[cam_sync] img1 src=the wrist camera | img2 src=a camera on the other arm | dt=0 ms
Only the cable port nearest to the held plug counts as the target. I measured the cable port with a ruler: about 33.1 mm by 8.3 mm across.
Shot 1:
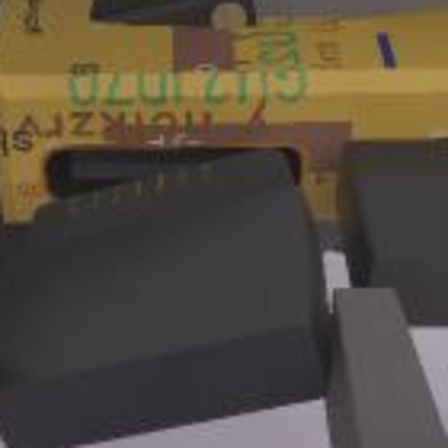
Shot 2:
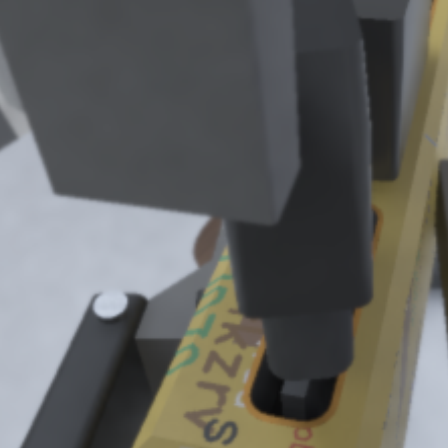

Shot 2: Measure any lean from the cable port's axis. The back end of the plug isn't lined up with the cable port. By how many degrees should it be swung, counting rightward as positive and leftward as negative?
+2°
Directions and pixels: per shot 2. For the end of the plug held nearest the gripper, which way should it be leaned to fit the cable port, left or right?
right
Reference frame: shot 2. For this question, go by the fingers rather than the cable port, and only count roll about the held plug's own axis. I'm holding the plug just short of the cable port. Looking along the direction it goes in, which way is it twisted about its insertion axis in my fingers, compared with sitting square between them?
Counterclockwise
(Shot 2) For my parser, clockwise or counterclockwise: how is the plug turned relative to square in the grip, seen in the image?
counterclockwise
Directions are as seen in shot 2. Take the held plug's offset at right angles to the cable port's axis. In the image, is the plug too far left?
Yes
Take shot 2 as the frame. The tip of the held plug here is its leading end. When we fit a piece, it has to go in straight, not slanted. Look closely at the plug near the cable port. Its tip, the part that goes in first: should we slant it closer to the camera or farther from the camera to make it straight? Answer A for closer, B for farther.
A
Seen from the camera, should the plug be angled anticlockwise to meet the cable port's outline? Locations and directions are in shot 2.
No
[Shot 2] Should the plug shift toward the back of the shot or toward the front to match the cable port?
Toward the back
